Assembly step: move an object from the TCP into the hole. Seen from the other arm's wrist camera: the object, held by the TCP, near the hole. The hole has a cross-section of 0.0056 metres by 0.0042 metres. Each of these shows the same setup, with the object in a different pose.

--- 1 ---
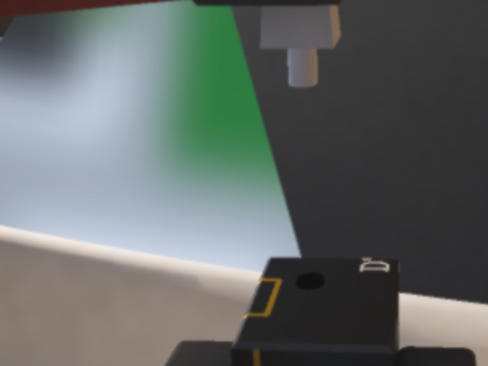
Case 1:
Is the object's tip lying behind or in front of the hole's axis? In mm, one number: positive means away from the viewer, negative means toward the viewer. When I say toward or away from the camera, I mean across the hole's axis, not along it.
0
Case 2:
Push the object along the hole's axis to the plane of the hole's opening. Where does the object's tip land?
(310, 281)
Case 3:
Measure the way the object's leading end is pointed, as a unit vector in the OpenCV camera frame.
[0.01, 0.94, 0.34]

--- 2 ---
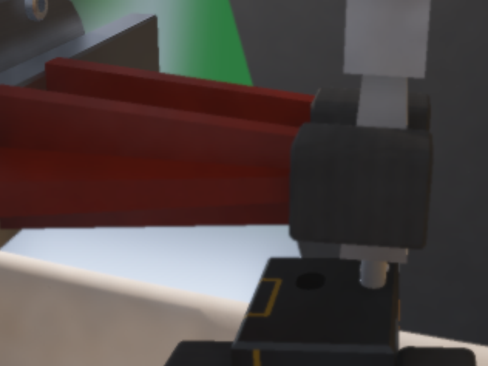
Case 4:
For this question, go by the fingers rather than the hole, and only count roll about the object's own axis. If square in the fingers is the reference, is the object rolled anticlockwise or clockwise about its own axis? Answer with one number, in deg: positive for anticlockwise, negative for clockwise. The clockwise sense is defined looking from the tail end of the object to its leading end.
0.0
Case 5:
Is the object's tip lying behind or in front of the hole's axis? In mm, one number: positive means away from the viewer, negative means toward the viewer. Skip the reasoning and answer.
-1
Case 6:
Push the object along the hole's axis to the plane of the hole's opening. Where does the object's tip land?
(372, 282)
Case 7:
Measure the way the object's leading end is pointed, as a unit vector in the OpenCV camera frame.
[-0.05, 0.93, 0.35]

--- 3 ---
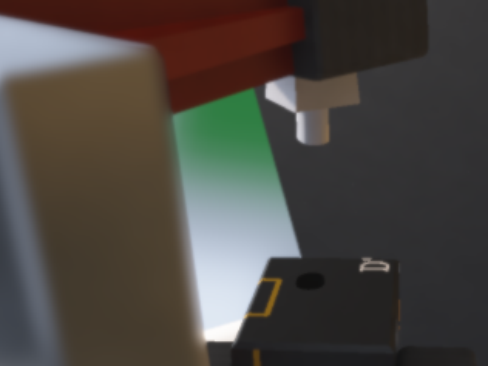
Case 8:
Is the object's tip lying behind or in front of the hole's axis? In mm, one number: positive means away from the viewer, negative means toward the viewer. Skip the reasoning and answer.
-1
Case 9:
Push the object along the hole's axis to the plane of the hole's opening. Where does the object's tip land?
(317, 284)
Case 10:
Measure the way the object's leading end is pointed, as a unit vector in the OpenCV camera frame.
[0.01, 0.94, 0.34]

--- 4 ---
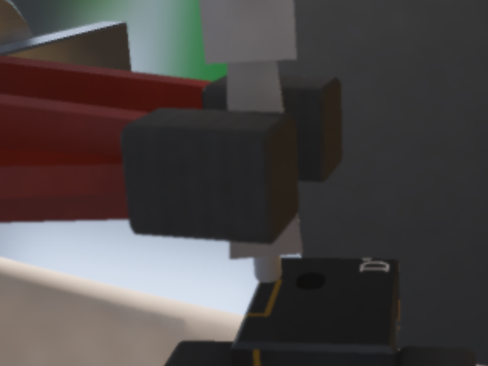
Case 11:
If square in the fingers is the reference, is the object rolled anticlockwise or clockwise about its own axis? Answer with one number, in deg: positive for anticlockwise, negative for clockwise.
19.7
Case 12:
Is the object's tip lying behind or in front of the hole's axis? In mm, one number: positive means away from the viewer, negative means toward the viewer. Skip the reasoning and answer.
-7
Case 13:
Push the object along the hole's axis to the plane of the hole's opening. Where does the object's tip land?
(269, 305)
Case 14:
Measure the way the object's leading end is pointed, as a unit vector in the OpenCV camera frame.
[0.02, 0.89, 0.45]

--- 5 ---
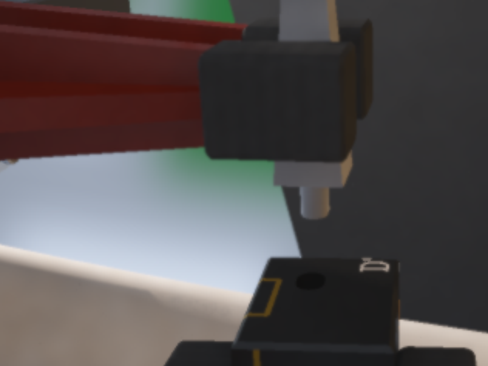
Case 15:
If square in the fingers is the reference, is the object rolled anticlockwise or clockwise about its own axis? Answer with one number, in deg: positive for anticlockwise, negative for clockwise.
0.0
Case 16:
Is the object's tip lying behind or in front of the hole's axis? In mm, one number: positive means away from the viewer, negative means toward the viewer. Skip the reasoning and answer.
-2
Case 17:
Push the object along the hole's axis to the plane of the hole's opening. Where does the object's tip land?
(318, 286)
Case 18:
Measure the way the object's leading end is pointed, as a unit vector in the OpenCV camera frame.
[0.02, 0.94, 0.33]

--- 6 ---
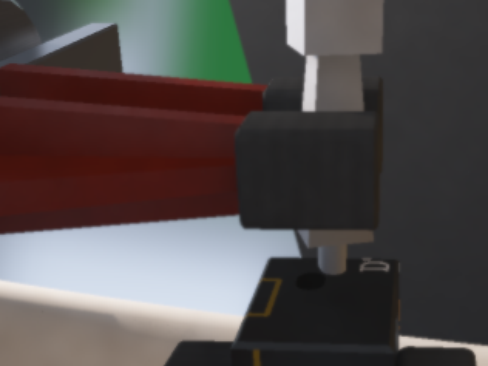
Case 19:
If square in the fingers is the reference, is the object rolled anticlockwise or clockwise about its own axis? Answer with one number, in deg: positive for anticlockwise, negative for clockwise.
18.9
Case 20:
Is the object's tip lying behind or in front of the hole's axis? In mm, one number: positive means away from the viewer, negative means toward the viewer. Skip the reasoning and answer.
-1
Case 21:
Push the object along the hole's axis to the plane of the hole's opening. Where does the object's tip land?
(332, 283)
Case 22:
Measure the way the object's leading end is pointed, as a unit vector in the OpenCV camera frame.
[-0.01, 0.95, 0.31]

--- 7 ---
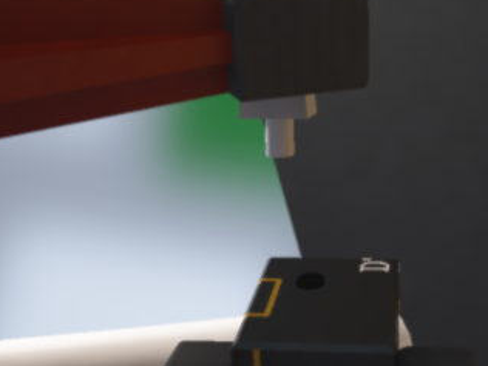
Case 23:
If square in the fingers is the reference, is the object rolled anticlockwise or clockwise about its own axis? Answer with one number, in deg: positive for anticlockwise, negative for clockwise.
-28.8
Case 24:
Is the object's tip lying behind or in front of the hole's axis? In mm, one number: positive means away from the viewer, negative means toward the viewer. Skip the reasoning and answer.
2
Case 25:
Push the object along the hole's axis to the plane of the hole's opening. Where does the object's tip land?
(286, 275)
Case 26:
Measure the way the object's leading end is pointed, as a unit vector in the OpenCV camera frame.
[0.01, 0.99, 0.17]

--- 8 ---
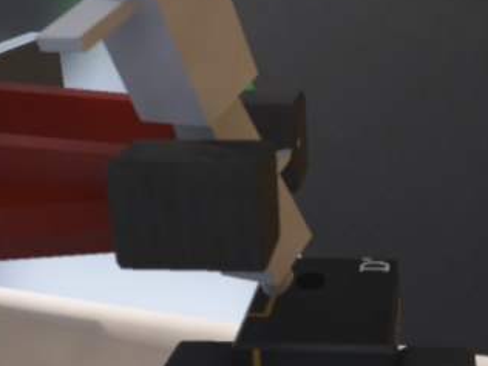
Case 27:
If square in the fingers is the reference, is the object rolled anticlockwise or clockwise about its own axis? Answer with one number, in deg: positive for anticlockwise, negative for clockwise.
-26.2
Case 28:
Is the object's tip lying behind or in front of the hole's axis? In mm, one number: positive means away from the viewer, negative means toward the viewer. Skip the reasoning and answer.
-3
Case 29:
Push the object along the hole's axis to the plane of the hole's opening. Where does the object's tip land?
(279, 293)
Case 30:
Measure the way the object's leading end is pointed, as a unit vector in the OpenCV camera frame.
[0.24, 0.77, 0.59]
